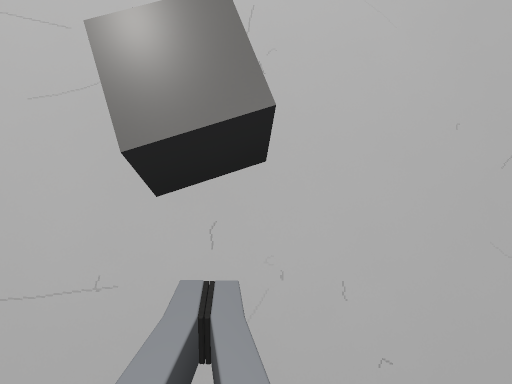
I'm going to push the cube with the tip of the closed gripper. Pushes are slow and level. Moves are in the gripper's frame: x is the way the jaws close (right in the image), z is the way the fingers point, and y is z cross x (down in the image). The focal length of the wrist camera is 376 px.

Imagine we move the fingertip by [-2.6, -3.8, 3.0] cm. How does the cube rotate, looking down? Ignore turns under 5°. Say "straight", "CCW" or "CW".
CW

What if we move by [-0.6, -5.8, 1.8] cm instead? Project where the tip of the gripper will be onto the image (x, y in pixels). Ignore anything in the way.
[191, 112]

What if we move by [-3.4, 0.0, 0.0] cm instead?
[104, 301]

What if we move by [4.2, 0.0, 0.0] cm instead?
[337, 304]

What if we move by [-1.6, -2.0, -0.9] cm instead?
[147, 265]
